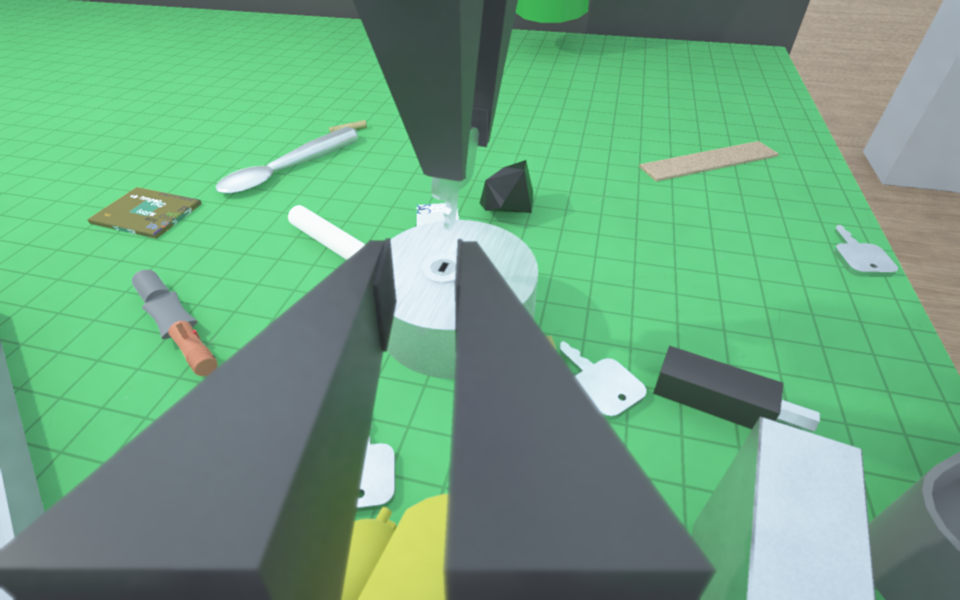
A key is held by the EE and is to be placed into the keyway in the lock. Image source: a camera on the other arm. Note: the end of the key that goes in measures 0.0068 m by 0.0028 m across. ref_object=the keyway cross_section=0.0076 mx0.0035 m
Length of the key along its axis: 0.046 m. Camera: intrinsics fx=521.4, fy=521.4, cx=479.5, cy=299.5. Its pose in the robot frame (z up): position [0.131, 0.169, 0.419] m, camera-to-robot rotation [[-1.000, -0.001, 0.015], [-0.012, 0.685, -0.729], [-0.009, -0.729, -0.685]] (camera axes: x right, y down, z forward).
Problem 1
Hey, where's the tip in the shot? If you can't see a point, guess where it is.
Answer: (448, 229)
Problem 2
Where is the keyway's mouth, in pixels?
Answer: (443, 267)
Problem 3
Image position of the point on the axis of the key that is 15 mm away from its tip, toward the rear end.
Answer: (451, 200)
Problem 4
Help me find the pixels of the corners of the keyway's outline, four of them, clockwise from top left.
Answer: (442, 261), (449, 263), (444, 272), (437, 271)
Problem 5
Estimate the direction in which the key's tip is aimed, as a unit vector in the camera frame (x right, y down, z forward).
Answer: [-0.13, 0.72, 0.68]
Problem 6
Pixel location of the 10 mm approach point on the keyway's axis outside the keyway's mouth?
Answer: (442, 250)
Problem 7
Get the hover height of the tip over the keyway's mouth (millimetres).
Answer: 23.1
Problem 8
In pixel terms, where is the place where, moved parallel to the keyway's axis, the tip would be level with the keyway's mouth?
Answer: (450, 268)
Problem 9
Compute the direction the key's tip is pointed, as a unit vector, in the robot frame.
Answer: [0.14, 0.00, -0.99]
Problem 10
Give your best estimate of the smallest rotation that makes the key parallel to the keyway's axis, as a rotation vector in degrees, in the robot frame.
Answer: [0, 8, 0]
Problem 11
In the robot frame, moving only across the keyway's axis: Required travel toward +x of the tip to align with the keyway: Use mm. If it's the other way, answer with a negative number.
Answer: +3.4
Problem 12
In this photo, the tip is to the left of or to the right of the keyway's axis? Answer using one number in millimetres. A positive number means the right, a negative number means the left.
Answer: +3.3
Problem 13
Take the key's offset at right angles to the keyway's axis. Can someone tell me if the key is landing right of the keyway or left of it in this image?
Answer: It's landing right of it.
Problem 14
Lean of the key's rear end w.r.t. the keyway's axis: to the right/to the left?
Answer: Right
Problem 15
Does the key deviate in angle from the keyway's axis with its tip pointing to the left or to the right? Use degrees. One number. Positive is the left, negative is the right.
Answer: +8
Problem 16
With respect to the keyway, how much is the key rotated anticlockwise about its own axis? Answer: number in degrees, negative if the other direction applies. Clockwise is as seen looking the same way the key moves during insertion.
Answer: -14
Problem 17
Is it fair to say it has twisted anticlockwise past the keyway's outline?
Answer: No
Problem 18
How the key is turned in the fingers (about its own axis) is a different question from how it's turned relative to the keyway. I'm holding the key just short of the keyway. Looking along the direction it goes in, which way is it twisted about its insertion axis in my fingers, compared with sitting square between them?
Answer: Clockwise
